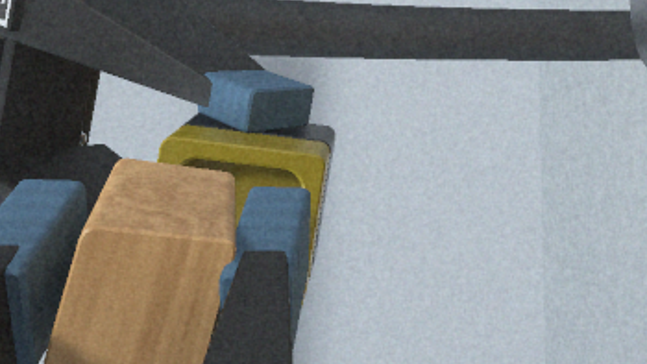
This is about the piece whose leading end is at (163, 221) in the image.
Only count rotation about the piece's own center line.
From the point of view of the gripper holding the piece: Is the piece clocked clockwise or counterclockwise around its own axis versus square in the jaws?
Clockwise
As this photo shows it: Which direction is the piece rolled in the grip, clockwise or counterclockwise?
Clockwise
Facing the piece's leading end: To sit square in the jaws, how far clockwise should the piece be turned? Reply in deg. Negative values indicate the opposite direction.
11
